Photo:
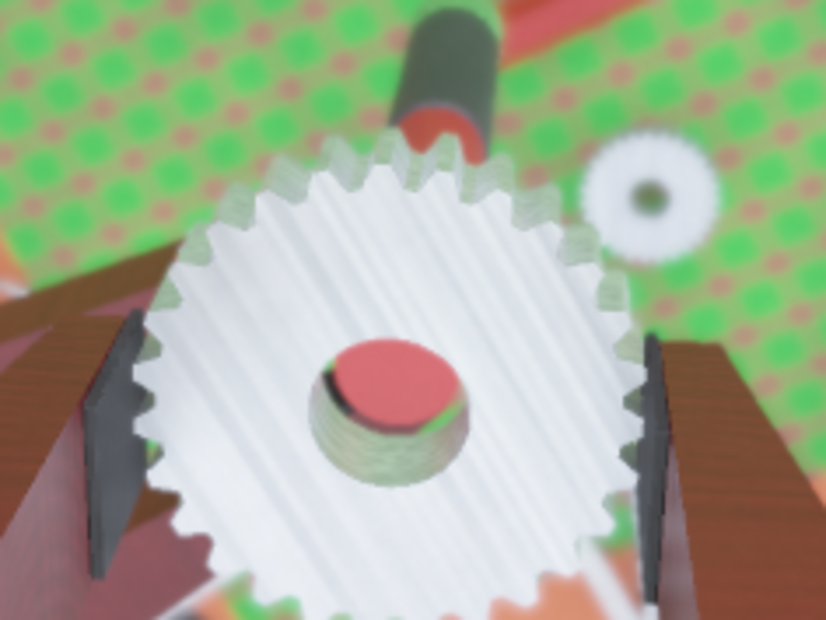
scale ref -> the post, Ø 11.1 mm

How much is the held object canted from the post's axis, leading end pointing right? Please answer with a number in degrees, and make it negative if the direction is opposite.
0

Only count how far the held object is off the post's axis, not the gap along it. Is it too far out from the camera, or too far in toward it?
Too far in toward the camera, 10.9 mm.

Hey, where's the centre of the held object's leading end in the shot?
(397, 365)

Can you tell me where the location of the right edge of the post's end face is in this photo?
(461, 376)

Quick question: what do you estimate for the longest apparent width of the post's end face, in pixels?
128

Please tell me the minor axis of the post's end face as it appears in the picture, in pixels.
117

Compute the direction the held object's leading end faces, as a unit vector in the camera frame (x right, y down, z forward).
[0.04, -0.41, 0.91]

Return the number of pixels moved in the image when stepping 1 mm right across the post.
11.6

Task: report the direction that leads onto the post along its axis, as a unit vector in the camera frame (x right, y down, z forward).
[0.04, -0.41, 0.91]

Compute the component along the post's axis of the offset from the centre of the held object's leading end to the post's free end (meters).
0.0256
